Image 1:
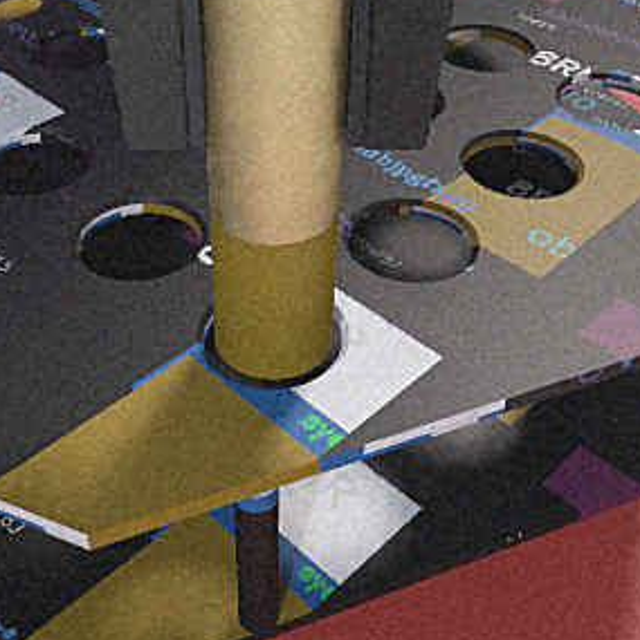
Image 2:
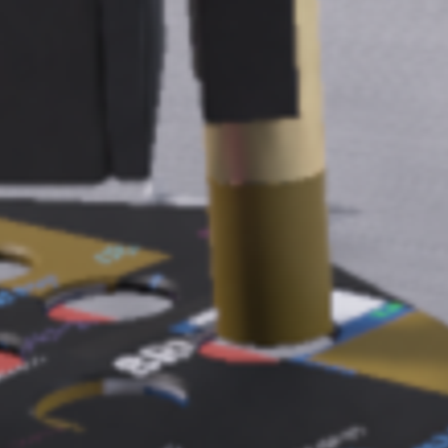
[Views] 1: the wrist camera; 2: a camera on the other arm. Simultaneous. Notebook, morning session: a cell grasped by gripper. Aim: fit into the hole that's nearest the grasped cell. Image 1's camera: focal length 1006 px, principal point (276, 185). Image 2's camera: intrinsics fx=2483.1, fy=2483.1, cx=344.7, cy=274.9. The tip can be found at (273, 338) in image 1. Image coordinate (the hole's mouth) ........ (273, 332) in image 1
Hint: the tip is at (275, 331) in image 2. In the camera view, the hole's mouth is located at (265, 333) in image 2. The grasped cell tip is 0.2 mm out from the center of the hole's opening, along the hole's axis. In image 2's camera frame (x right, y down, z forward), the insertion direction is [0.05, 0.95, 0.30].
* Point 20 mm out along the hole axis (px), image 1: (272, 202)
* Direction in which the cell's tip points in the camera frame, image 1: [-0.01, 0.81, 0.58]
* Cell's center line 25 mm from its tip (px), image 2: (263, 131)
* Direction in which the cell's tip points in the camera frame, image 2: [0.05, 0.95, 0.30]
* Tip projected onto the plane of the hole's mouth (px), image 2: (275, 333)
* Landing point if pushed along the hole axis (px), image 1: (273, 339)
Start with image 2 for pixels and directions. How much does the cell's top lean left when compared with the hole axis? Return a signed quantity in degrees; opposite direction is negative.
0
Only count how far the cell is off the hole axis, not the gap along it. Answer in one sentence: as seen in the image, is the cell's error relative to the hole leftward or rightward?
Its error is rightward.
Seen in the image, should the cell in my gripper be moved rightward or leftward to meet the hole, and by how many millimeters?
Leftward, 1.2 mm
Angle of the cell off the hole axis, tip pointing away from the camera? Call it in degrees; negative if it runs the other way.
-1
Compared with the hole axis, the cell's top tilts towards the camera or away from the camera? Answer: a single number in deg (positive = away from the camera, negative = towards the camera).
1
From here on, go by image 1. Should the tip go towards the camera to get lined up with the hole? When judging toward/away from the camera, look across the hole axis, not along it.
No
